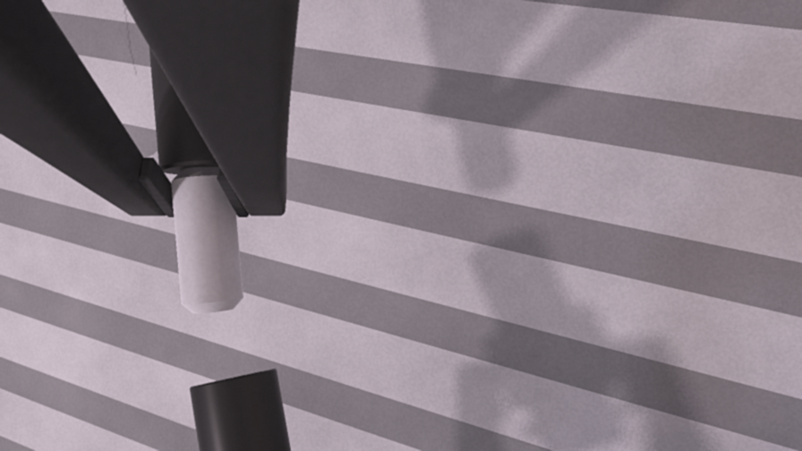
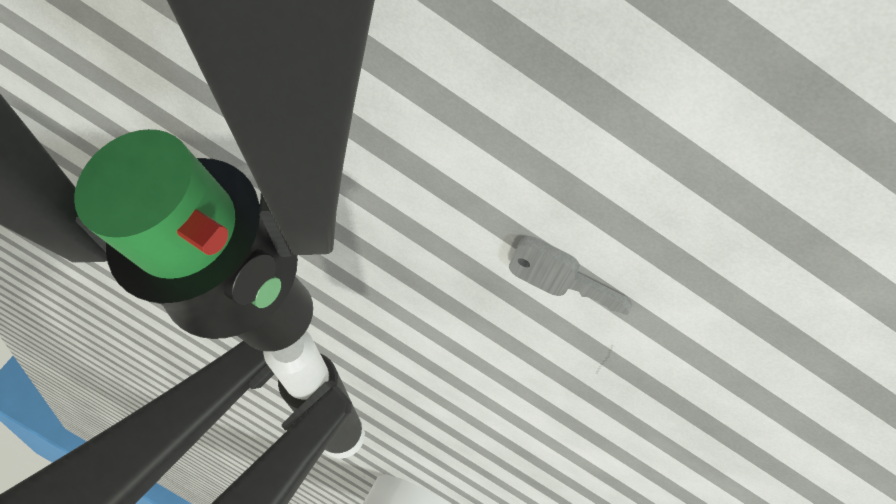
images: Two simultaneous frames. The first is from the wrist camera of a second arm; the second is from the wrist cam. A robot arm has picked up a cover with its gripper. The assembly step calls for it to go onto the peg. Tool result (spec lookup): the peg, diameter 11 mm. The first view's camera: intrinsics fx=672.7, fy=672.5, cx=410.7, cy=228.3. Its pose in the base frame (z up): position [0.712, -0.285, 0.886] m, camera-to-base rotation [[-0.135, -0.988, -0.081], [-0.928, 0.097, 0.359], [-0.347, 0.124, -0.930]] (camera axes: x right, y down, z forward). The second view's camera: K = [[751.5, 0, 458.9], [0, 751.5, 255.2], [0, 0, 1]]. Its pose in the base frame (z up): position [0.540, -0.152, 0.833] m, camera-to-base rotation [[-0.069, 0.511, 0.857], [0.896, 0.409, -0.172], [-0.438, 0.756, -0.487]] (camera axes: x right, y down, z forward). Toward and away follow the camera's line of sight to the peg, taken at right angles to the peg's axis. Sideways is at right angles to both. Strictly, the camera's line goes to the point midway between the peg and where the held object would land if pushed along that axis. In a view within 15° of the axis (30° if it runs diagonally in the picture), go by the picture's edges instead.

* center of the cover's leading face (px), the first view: (233, 377)
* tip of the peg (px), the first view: (213, 311)
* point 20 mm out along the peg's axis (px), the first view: (222, 419)
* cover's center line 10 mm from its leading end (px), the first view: (242, 431)
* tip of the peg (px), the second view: (287, 346)
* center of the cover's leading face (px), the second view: (275, 314)
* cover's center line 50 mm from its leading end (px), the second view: (145, 193)
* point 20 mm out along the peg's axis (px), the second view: (267, 314)
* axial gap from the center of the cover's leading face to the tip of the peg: 13 mm
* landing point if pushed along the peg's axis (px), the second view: (287, 334)
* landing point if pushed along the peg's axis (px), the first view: (227, 309)
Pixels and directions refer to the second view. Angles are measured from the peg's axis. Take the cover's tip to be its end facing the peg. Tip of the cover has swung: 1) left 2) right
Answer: 2
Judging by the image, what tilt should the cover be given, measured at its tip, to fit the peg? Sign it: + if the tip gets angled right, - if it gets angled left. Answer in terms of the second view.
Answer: -8.1°
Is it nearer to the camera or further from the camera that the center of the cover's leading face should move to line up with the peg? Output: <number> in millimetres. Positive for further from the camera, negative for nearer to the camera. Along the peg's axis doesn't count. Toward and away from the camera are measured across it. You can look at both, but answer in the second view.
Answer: -2
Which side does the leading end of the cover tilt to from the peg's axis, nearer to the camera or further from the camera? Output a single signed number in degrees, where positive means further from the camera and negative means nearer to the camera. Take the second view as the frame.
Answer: -5.6
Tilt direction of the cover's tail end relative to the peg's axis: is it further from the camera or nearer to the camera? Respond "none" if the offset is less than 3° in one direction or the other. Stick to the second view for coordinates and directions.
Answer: further
